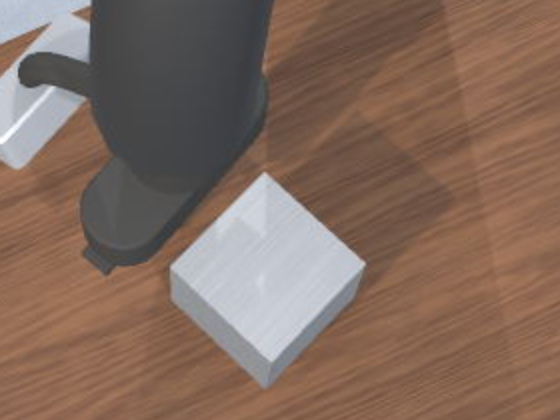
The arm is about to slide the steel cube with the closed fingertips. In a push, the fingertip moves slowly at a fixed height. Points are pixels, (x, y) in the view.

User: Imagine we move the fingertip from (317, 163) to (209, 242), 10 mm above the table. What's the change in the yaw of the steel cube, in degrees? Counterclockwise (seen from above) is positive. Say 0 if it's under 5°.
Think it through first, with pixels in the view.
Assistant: In the view, it goes mostly left.
The center of mass is at (265, 282). Projected to the push's height, it's at (263, 293).
The push's line passes above the center of mass.
Pushing left, above the center of mass, turns it counterclockwise.
Answer: 51
